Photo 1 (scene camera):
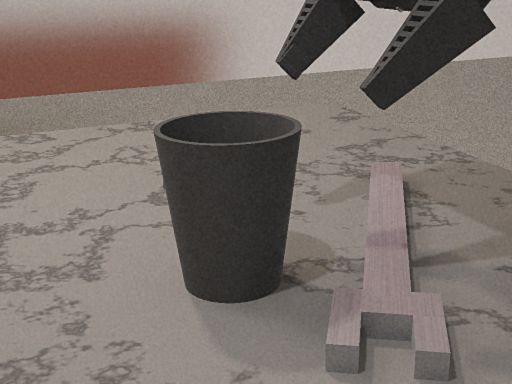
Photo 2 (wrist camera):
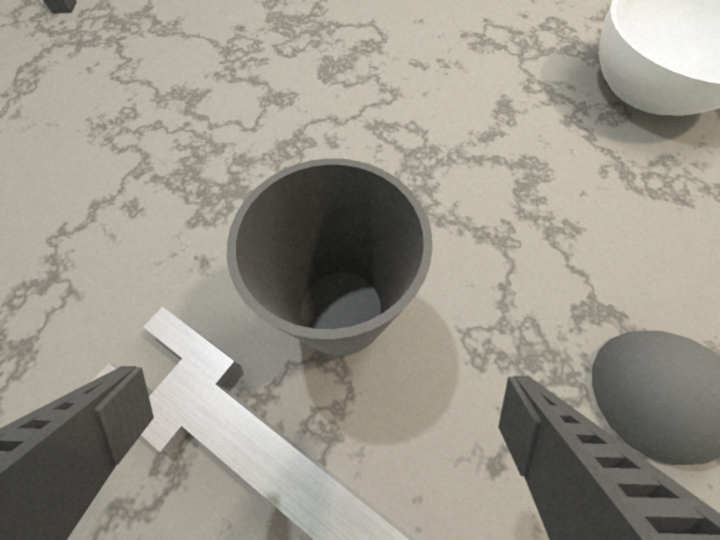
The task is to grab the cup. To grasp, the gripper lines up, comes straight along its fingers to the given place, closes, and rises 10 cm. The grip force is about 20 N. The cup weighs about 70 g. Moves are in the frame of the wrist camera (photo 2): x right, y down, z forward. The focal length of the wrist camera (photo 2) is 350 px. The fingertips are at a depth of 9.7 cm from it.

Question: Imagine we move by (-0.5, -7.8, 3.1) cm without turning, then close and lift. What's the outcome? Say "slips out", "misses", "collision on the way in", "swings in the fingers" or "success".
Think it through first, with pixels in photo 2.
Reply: Open fingertips: (186, 150) and (453, 155)
Their height above the table: 11.5 cm
Way in: clear.
Between the pads: nothing. They close 2.3 cm to the side of it.
Answer: misses
